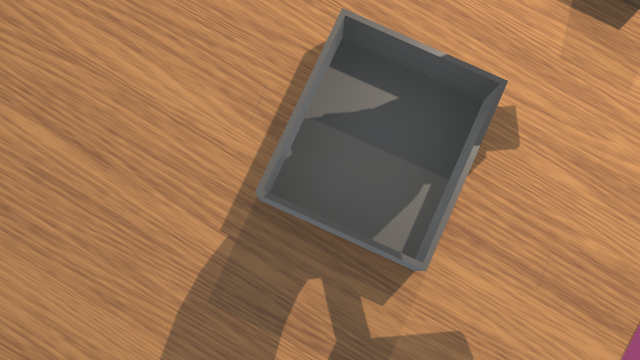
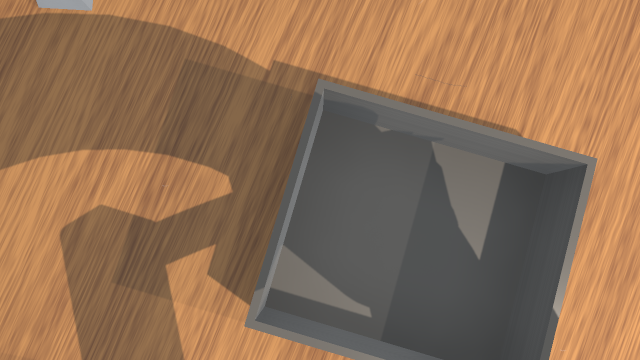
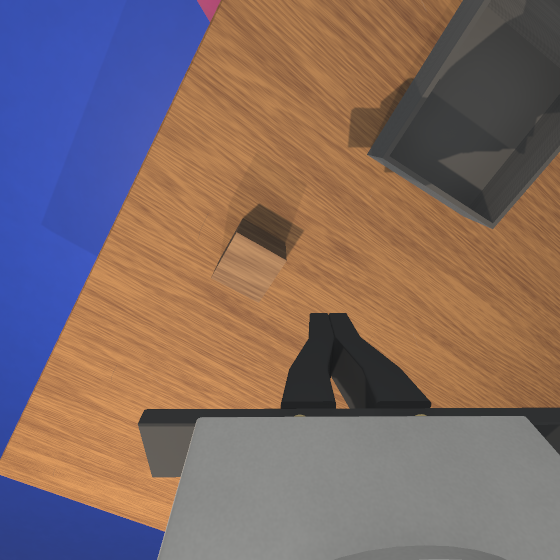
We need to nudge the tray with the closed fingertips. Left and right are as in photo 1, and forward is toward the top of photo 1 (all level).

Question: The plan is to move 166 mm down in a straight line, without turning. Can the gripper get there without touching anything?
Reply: Yes.
